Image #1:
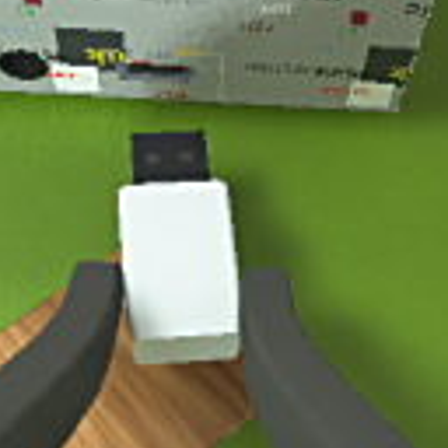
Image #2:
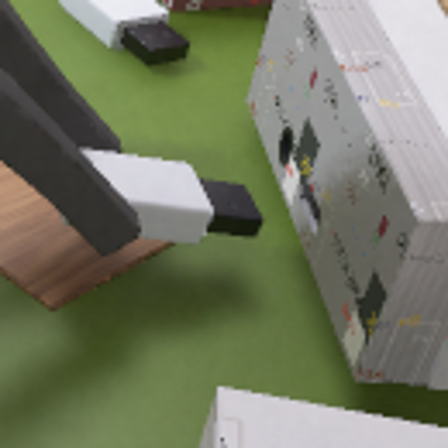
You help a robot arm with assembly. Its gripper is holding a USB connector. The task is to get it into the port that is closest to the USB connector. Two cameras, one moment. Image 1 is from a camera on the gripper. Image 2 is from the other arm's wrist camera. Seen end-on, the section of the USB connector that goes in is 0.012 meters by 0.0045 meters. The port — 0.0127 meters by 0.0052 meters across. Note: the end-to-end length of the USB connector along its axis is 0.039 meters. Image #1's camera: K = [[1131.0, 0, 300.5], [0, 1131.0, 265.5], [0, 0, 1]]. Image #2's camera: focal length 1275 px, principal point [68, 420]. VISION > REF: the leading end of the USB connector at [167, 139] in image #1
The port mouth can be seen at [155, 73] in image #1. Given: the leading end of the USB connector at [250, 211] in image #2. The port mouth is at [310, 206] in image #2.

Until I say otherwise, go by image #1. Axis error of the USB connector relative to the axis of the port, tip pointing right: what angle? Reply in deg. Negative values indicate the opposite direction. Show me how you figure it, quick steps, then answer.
Tip at [167, 139]
30 mm back along its center line: [182, 294]
If it were straight, that would be at [157, 309]
The difference has a component of 23.1 px right
At about 6.7 px/mm, that's 23.1 / 6.7 = 3.4 mm
Its rear end leans asin(3.4 / 30) = 7° that way, so its tip points left
Answer: -7

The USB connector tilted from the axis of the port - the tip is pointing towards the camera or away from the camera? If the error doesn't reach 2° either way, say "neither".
away
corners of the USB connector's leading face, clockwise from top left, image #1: [129, 132], [204, 128], [204, 146], [130, 150]
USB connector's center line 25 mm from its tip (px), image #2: [132, 195]
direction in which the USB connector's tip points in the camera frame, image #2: [0.93, 0.06, 0.36]
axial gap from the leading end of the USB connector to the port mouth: 12.6 mm
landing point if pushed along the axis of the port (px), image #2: [312, 215]
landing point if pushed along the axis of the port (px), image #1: [171, 75]

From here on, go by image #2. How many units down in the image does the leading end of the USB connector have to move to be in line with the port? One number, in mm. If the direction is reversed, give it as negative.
-1.7
